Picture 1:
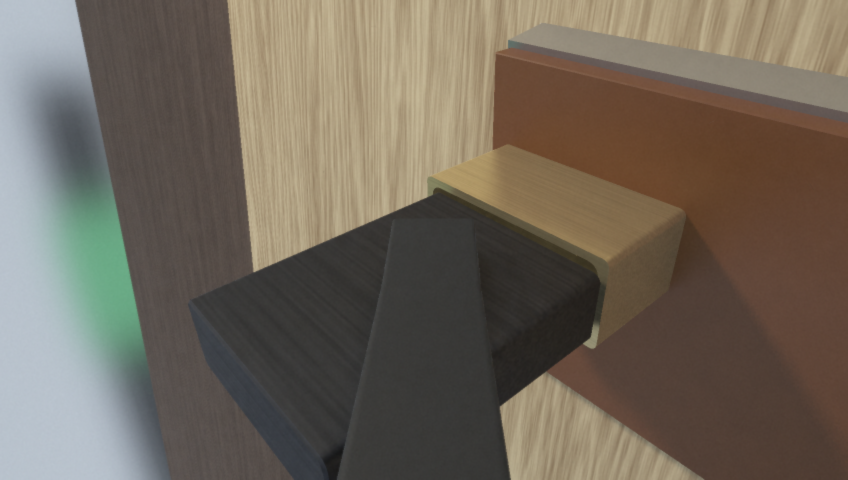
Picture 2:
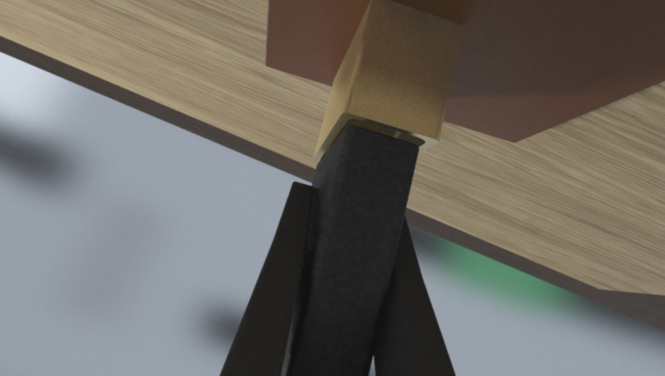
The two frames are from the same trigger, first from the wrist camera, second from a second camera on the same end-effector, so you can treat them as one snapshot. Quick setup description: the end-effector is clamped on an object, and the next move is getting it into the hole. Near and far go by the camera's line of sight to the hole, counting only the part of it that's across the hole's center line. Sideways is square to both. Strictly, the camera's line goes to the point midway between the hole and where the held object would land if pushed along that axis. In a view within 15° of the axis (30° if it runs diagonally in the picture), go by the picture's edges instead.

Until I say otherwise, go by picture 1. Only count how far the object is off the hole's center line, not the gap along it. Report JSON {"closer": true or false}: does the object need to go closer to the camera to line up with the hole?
{"closer": false}
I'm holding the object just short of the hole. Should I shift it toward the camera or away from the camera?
I should shift it away from the camera.
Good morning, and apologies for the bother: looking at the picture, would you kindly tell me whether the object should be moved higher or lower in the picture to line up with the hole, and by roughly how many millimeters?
Higher, by 1.4 mm
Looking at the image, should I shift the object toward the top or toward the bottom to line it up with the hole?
Shift it toward the top of the image.
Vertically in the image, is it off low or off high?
Low
